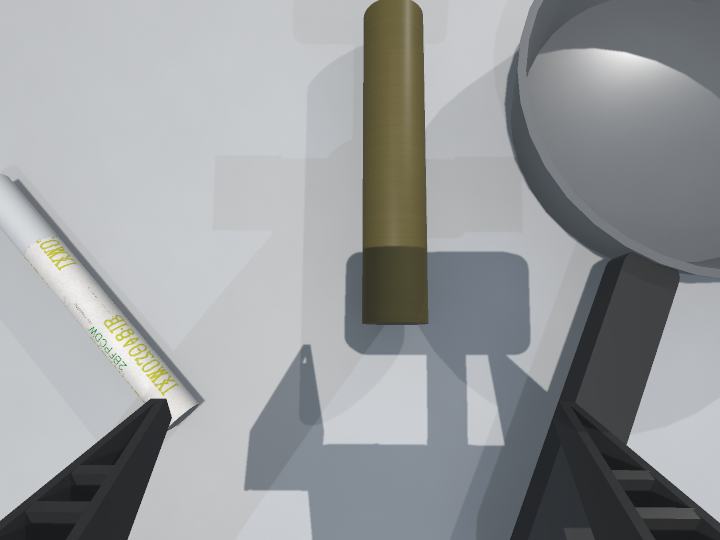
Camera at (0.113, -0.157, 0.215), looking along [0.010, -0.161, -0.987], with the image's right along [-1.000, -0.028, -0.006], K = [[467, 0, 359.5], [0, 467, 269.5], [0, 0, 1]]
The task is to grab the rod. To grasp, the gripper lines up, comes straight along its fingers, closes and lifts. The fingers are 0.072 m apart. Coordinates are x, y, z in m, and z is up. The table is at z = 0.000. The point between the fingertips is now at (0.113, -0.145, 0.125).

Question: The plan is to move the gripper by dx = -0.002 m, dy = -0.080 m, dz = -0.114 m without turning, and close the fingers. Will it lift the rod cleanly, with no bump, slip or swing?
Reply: Yes.

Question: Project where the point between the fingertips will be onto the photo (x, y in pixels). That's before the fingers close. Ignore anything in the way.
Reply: (372, 193)
